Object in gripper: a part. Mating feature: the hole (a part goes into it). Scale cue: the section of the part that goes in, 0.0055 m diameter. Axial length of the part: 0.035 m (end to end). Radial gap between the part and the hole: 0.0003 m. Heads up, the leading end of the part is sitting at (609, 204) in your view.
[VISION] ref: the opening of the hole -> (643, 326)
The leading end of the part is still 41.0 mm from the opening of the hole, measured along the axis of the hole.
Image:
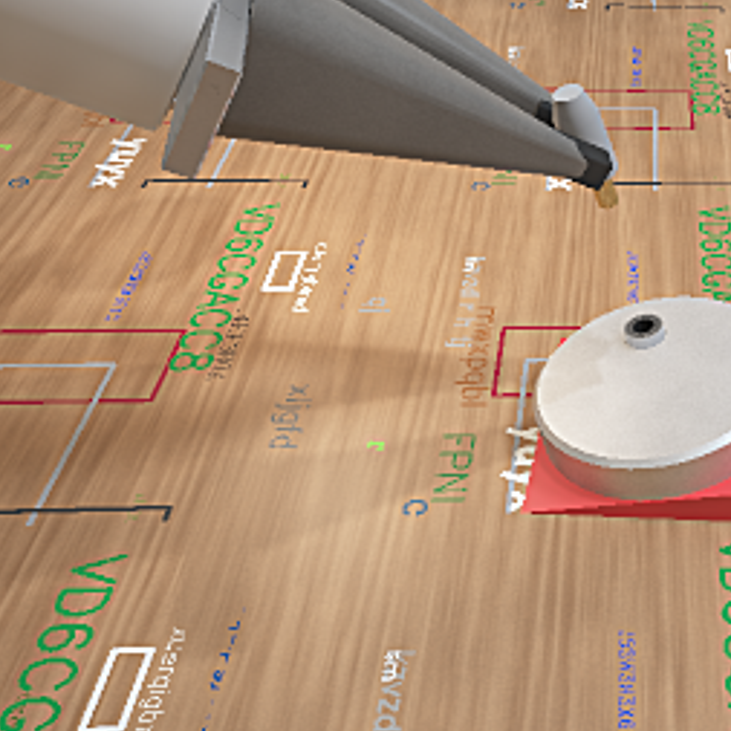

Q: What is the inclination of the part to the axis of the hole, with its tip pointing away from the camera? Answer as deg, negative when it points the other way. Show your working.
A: If it were straight, the part would be seen about 59° from end-on
It's seen about 54° from end-on
Its back end leans 59 - 54 = 5° nearer to the camera, so its tip points further from the camera
Answer: 5
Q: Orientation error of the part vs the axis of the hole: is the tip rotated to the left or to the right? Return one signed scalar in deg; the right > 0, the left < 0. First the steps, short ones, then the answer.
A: Tip at (609, 204)
30 mm back along its center line: (573, 109)
If it were straight, that would be at (584, 101)
The difference has a component of 12.6 px to the left
At about 4.18 px/mm, that's 12.6 / 4.18 = 3.0 mm
Its back end leans asin(3.0 / 30) = 6° that way, so its tip points to the right
Answer: 6
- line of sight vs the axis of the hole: 53 deg
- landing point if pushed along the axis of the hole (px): (639, 327)
